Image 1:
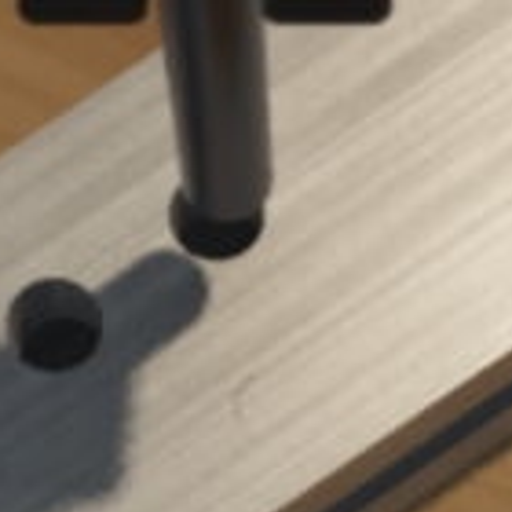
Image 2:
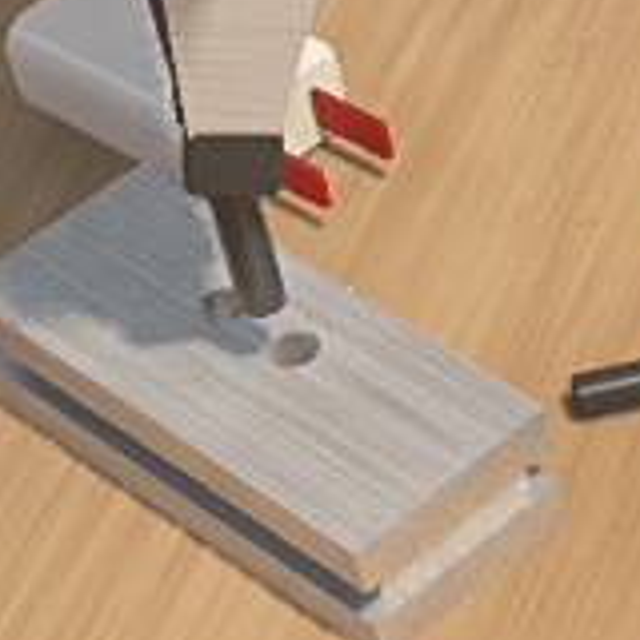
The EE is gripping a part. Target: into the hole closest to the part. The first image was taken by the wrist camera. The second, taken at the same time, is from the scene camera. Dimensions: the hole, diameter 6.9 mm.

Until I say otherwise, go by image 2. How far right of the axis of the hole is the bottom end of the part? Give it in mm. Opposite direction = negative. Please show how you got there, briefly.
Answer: Tip at x=264, y=305, hole at x=294, y=349
Gap along the axis ≈ 9.3 mm
Pushed straight in, it lands at x=279, y=358
Its miss has a component of 16.3 px left
Scale that way ≈ 7.85 px/mm
Offset = 16.3 / 7.85 = 2.1 mm
Answer: -2.1
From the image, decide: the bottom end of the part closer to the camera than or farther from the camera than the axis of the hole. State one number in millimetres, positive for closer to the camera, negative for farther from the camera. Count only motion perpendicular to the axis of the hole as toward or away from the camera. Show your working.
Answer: Image 2: tip at x=264, y=305, hole at x=294, y=349
Image 1: tip at x=227, y=181, hole at x=216, y=214
Let g be the gap along the axis, d the offset away from image 2's camera, and s the offset to the right in image 2
s ≈ -2.1 mm
In image 2 it looks 6.3 mm out along the axis: 0.75 g + 0.66 d = 6.3
In image 1 it looks 1.0 mm across the axis (right is positive): -1.0 d + 0.03 s = 1.0
Solving: g = 9.3 mm, d = -1.1 mm
Answer: 1.1
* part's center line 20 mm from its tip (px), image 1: x=212, y=24
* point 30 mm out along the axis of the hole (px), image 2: x=243, y=170
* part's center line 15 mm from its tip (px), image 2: x=238, y=215
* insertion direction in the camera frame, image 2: [0.08, 0.66, 0.75]
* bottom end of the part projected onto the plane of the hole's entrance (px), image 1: x=233, y=241
